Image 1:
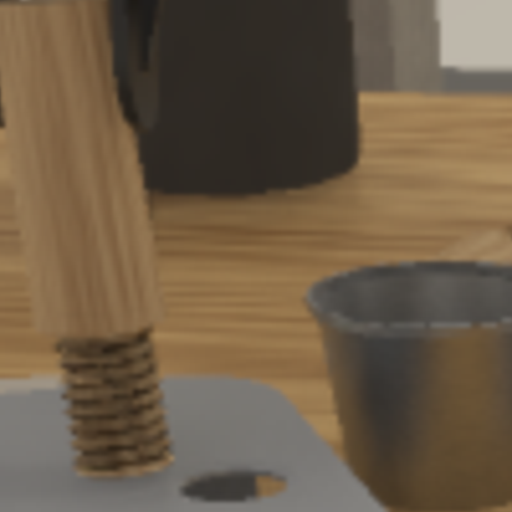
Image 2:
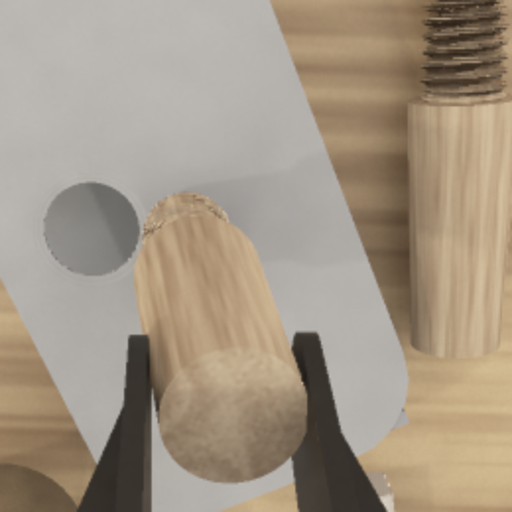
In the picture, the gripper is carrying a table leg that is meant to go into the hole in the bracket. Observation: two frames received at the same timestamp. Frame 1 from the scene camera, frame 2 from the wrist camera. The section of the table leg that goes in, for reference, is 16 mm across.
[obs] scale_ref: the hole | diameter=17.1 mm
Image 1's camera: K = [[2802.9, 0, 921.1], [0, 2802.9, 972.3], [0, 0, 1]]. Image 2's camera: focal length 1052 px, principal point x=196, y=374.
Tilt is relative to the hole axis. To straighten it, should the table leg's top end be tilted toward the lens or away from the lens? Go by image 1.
Toward the lens, 4.5 degrees.

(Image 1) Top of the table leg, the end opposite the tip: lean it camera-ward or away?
Camera-ward
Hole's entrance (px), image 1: x=232, y=480
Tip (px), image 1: x=125, y=466
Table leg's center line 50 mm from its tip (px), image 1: x=71, y=143
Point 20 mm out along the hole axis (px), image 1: x=220, y=357
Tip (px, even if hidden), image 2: x=186, y=234
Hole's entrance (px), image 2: x=91, y=231
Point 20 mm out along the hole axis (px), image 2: x=82, y=260
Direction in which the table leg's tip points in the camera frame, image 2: [-0.09, -0.42, 0.90]
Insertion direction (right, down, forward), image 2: [-0.02, -0.36, 0.93]
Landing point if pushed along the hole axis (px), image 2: x=185, y=231
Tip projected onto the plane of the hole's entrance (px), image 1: x=126, y=478

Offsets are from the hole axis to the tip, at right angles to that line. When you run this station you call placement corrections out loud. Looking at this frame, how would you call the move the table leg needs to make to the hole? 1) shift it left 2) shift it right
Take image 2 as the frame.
1

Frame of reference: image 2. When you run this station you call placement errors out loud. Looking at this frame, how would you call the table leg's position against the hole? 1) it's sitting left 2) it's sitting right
2
